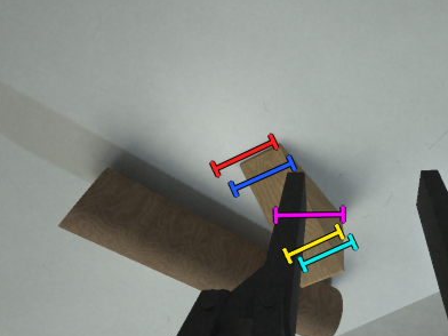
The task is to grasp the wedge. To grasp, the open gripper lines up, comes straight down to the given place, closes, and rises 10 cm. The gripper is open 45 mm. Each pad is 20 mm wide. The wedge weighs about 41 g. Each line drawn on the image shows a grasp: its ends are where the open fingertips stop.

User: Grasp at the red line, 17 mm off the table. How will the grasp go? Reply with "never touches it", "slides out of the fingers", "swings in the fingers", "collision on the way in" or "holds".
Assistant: never touches it
